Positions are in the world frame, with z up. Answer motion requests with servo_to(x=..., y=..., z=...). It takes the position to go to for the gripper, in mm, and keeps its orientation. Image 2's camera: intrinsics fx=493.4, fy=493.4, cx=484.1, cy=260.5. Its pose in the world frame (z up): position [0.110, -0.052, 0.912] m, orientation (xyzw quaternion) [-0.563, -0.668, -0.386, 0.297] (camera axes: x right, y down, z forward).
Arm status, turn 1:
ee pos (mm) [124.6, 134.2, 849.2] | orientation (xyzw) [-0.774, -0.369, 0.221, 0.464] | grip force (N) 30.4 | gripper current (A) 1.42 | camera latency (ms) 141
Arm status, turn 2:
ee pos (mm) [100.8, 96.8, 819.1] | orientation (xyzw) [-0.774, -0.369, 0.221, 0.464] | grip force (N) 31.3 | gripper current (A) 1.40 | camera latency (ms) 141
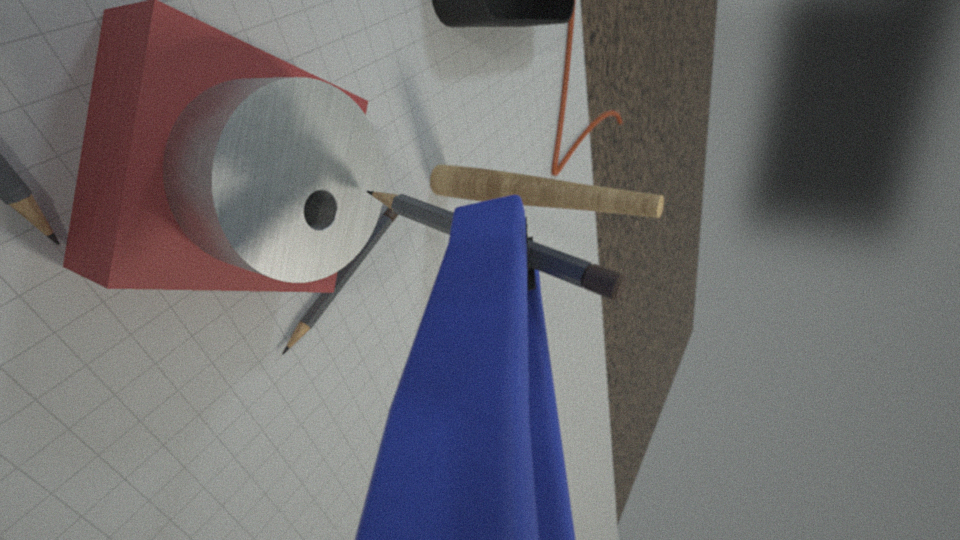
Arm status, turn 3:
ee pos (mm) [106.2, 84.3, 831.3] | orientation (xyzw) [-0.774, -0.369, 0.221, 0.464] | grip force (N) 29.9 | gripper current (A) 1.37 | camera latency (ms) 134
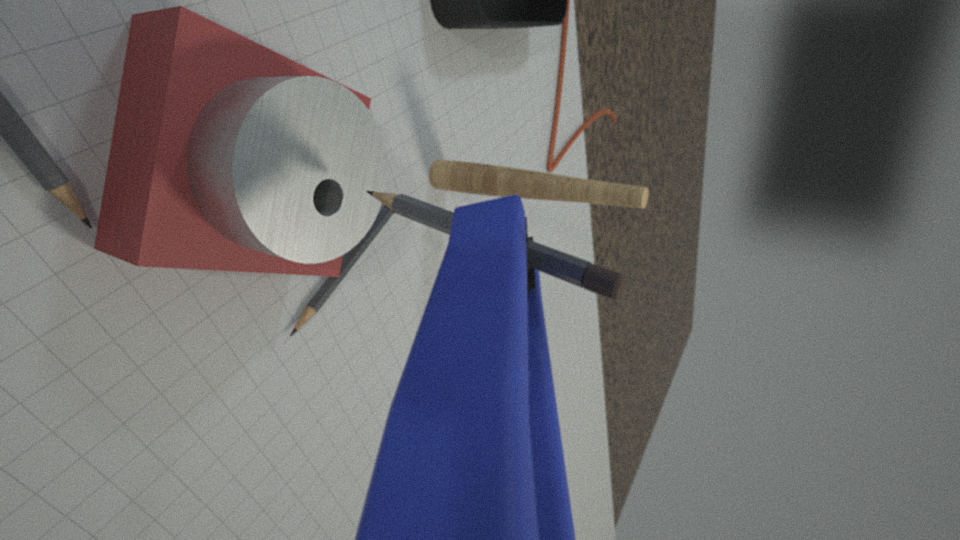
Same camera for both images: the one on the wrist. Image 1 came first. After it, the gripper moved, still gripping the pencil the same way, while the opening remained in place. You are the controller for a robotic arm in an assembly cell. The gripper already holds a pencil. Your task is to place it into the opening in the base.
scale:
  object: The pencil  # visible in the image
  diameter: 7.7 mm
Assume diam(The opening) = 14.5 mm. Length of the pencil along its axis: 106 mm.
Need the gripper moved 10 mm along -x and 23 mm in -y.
servo_to(x=96.2, y=61.3, z=831.3)
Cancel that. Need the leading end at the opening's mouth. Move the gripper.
servo_to(x=111.2, y=80.0, z=815.7)
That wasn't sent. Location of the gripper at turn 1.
[124.6, 134.2, 849.2]
